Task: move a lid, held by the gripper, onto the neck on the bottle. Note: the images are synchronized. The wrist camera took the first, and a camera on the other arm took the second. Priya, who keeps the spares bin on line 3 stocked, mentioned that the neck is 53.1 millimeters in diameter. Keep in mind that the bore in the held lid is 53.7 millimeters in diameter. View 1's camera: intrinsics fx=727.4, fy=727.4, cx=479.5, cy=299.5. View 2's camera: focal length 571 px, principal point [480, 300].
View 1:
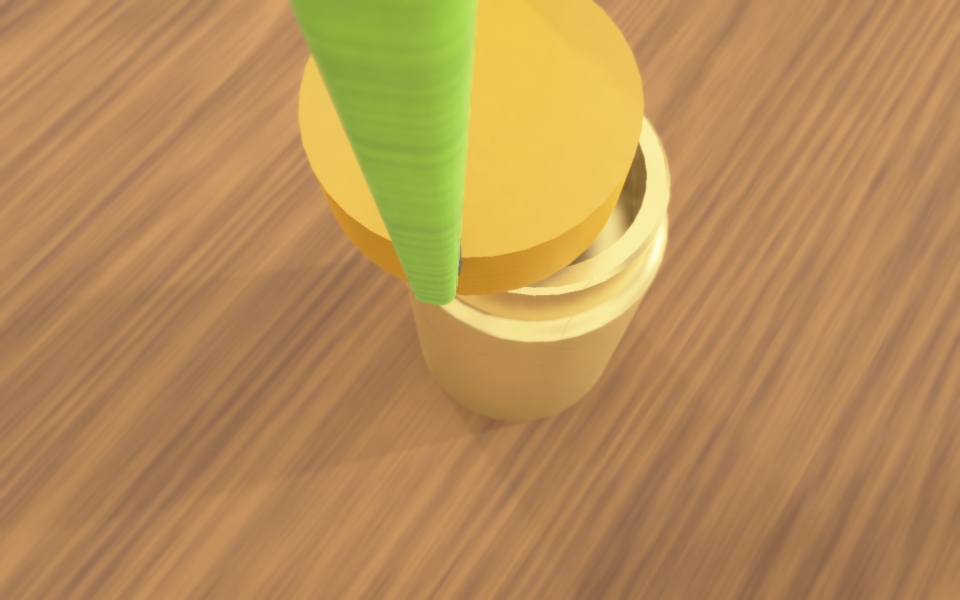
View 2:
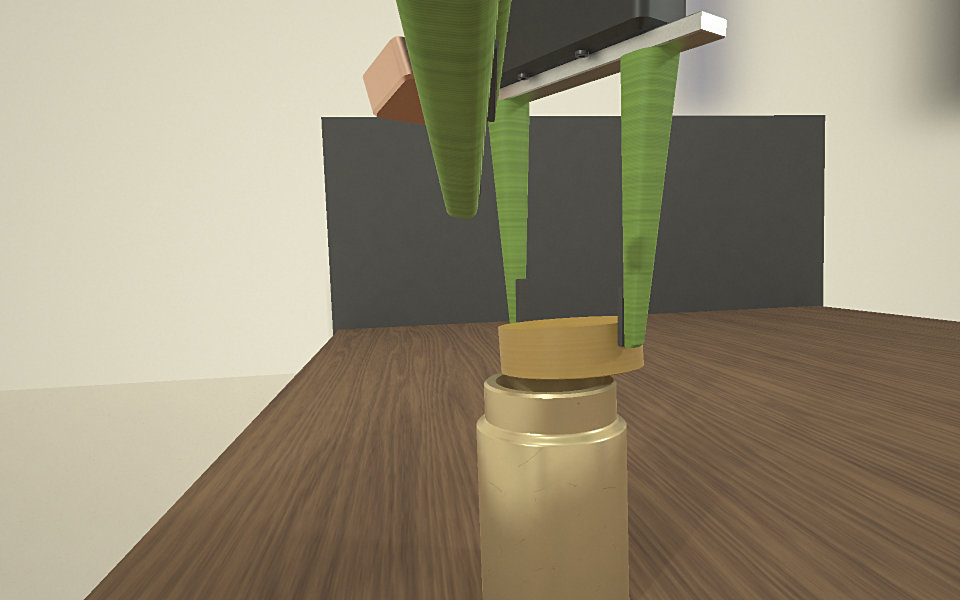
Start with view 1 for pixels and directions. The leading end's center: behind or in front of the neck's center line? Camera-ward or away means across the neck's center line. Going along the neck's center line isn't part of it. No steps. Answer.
Behind
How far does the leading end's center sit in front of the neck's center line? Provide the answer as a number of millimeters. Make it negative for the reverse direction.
-0.9
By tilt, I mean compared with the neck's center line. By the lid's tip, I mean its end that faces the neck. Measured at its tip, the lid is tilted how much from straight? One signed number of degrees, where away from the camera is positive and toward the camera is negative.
+4°
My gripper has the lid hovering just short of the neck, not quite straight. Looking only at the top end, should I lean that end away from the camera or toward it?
Away from the camera.
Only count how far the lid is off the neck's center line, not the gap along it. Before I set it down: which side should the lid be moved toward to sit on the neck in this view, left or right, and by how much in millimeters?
Right, 12.6 millimeters
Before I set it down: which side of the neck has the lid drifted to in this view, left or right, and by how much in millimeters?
Left, 12.6 millimeters
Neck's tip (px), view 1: [536, 169]
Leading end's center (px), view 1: [473, 153]
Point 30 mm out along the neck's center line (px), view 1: [550, 67]
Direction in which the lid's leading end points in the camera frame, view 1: [0.01, 0.31, 0.95]
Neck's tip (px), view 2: [549, 379]
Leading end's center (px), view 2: [571, 367]
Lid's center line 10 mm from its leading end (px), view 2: [569, 343]
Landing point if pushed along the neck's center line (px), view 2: [571, 374]
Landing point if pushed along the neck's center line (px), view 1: [473, 162]
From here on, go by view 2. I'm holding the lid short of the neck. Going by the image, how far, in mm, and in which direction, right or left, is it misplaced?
9.2 mm, right
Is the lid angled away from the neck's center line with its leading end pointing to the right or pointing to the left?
Right
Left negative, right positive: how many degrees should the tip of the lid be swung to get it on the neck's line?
-3°
